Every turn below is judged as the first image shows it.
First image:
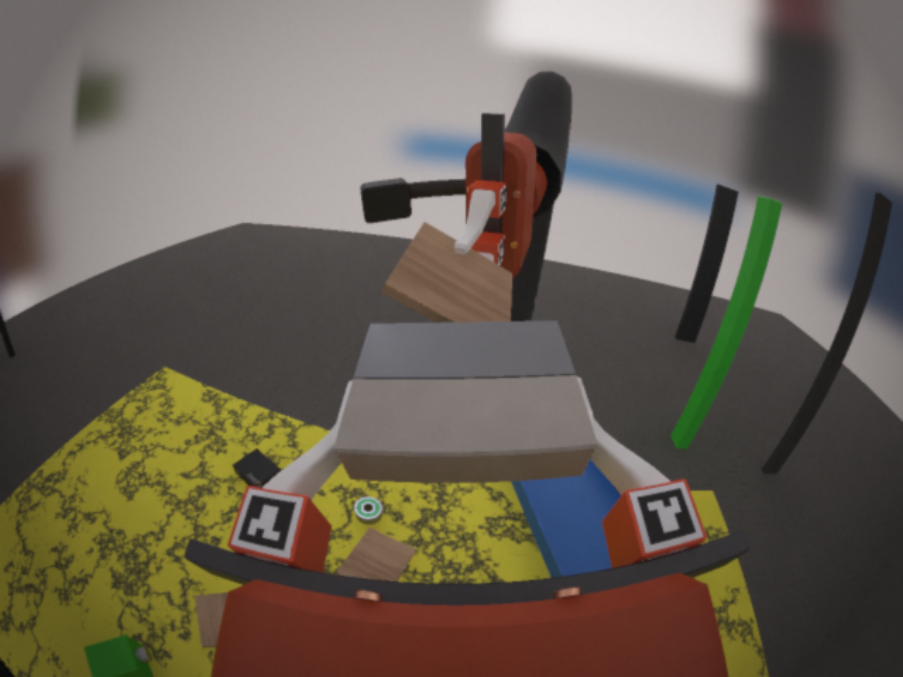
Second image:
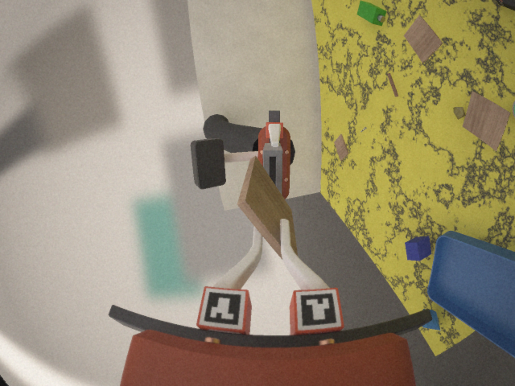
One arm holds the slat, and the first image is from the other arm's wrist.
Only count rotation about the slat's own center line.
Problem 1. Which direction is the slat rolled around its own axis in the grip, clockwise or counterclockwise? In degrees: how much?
Clockwise, 31.2°
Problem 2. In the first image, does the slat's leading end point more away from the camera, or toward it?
Toward
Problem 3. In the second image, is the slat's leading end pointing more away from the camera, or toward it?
Away
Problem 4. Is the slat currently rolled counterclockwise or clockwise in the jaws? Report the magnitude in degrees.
Clockwise, 31.2°
